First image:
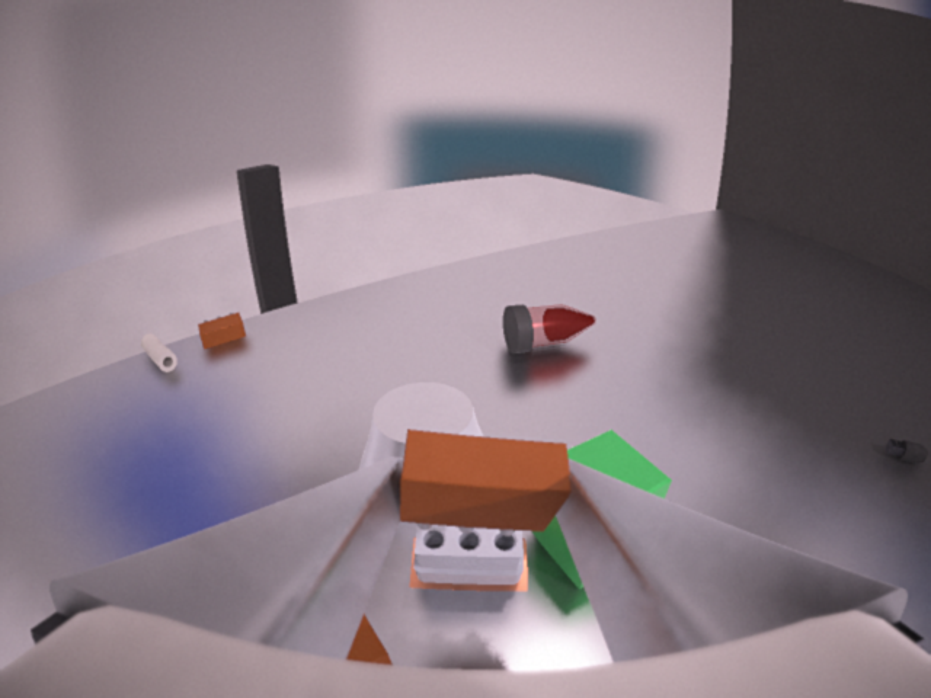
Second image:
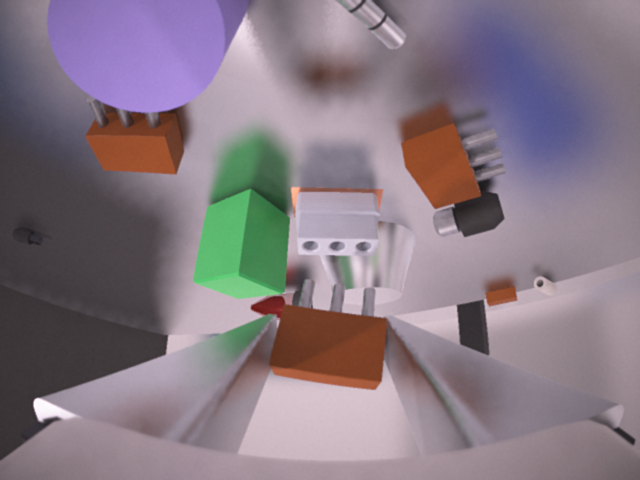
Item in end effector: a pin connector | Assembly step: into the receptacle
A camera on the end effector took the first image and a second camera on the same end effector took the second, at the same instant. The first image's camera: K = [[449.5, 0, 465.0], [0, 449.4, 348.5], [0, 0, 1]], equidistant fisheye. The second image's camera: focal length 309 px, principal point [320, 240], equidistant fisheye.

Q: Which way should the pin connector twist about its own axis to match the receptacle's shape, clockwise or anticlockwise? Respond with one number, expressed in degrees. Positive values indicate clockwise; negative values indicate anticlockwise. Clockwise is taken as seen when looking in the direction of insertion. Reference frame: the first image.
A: 0
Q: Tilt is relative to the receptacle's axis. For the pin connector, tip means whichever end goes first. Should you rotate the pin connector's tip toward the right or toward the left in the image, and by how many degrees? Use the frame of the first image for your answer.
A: Toward the right, 8°
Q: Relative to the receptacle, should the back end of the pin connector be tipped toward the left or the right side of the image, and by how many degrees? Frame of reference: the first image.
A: Toward the left side, 8 degrees
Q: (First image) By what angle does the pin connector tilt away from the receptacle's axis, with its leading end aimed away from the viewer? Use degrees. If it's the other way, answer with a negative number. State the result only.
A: 0
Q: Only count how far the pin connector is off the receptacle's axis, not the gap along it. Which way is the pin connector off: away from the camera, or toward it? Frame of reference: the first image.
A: toward
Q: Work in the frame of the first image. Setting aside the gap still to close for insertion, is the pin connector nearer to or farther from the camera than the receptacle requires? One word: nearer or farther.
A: nearer
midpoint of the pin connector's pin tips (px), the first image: [466, 526]
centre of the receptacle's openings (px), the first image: [468, 540]
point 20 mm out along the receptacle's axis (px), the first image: [468, 516]
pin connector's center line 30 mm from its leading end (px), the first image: [483, 477]
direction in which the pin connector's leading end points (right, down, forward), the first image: [-0.13, 0.70, 0.70]
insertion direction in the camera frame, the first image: [0.01, 0.71, 0.70]
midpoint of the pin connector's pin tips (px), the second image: [339, 286]
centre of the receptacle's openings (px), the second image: [337, 247]
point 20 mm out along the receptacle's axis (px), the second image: [337, 285]
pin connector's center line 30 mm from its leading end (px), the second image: [328, 358]
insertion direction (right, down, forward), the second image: [0.03, -0.77, 0.64]
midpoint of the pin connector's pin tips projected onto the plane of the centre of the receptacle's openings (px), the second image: [339, 240]
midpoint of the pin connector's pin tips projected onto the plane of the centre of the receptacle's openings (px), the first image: [466, 552]
